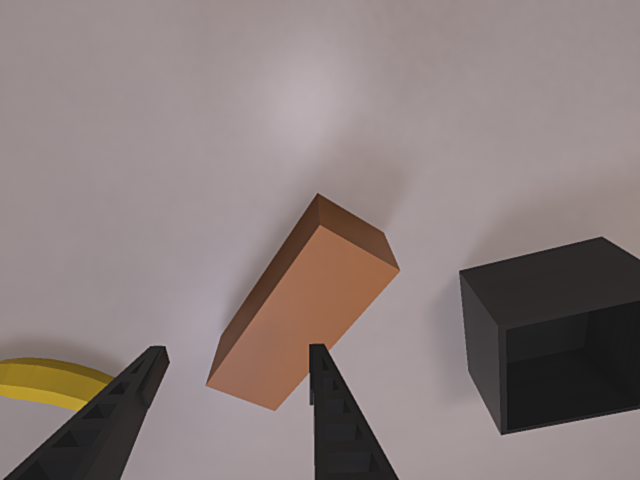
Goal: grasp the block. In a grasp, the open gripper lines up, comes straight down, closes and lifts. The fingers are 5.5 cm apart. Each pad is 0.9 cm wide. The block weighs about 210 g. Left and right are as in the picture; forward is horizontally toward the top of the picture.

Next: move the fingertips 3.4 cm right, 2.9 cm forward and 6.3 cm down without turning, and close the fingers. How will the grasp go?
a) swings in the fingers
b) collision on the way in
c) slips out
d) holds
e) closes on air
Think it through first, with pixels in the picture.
Open fingertips: (267, 217) and (373, 217)
Their height above the table: 1.6 cm
Way in: clear.
The fingers overlap it by 2.4 cm from their tips.
They meet a corner or a slope.
That's too steep for friction to hold.
Answer: c
